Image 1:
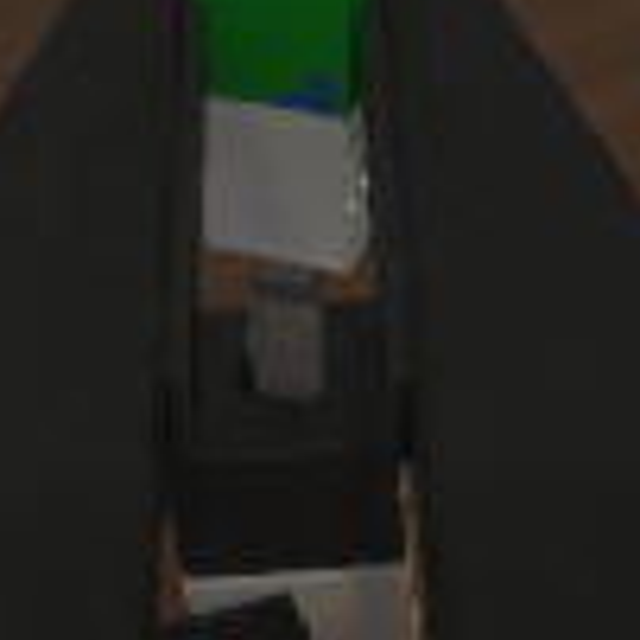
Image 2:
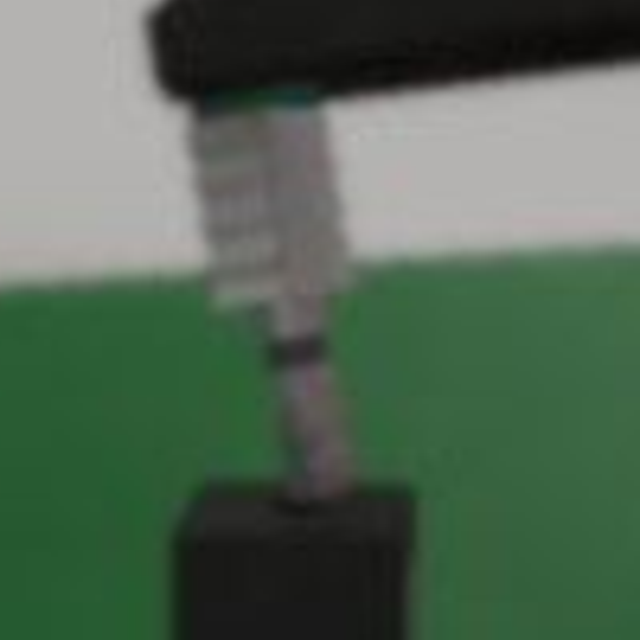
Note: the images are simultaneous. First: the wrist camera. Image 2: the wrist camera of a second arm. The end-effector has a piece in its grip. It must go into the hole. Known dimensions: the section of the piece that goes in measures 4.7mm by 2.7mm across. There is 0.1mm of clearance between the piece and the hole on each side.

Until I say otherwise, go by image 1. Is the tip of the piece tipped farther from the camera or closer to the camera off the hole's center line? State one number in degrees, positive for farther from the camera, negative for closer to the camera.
-9.5

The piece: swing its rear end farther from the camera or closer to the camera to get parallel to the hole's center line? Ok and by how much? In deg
closer, 9.5 deg

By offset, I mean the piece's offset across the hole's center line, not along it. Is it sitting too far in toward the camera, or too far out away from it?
Too far in toward the camera

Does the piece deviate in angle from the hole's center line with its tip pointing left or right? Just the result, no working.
left

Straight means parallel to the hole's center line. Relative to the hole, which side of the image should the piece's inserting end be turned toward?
Right

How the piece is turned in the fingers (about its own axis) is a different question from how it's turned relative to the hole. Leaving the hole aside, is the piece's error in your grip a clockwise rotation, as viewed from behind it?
Yes

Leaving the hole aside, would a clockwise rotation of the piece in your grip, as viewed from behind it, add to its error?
Yes

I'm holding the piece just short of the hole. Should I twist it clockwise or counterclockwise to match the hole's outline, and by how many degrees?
Counterclockwise, 20.7 degrees.

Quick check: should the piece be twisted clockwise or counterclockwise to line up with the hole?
counterclockwise

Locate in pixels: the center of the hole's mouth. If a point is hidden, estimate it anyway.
[273, 375]

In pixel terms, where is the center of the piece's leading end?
[288, 385]

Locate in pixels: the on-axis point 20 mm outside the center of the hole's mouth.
[239, 156]

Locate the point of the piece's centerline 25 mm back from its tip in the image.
[282, 56]

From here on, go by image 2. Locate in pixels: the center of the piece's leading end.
[320, 494]

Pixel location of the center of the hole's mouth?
[297, 504]

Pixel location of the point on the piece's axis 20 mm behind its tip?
[264, 159]

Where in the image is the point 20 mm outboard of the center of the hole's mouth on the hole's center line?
[297, 163]

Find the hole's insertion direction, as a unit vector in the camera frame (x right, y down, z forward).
[0.00, 0.98, 0.18]

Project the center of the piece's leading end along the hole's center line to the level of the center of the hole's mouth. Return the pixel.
[320, 501]

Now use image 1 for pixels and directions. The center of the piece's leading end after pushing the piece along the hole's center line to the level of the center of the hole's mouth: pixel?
[288, 389]

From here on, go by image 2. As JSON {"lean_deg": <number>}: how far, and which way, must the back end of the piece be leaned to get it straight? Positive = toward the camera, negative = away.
{"lean_deg": 5.8}

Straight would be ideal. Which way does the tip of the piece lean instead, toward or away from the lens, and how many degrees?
Toward the lens, 5.8°
